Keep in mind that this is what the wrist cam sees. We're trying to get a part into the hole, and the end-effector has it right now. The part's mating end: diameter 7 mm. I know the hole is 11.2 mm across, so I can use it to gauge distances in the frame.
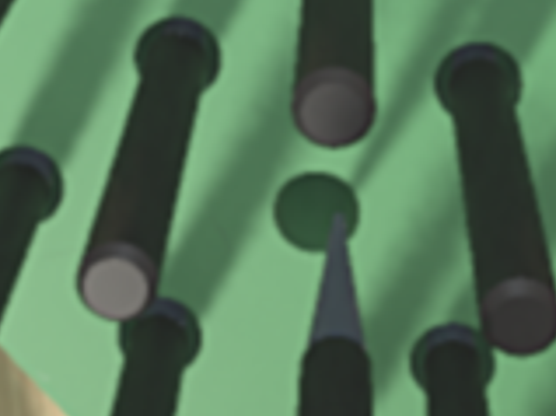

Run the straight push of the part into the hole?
Not yet. Move the part 3 mm to the left. Then push it straight in.
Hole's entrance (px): x=316, y=212
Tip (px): x=338, y=218
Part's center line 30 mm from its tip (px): x=335, y=375
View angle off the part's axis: 30 degrees
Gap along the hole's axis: 1 mm
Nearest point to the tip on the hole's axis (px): x=316, y=217
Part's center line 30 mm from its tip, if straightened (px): x=335, y=375
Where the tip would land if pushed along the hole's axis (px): x=338, y=213
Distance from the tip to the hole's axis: 3 mm
